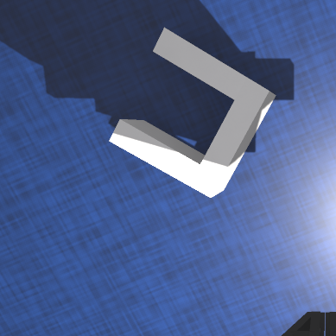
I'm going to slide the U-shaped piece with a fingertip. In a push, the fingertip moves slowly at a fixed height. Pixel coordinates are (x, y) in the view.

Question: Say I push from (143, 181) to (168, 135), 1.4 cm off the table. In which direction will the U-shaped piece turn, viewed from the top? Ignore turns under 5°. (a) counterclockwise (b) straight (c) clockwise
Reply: c

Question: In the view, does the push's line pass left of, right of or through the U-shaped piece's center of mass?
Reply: Left of it

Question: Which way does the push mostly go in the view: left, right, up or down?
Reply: up
